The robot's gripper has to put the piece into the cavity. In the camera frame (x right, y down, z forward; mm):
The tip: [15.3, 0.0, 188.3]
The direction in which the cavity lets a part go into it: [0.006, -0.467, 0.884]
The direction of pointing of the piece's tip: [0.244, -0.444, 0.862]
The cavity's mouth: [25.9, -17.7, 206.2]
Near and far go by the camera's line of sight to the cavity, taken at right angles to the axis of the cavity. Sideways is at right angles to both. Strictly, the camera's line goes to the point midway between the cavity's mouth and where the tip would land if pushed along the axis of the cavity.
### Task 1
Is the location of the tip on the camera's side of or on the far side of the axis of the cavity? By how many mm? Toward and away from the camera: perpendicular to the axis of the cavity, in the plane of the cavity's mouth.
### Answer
far side, 4.7 mm
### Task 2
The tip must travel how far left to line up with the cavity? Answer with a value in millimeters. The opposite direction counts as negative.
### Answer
-11.9
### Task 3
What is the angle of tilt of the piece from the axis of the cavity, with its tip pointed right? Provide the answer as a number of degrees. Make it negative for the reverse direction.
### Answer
13
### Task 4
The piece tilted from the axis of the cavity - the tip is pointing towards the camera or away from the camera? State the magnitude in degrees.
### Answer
away, 4°
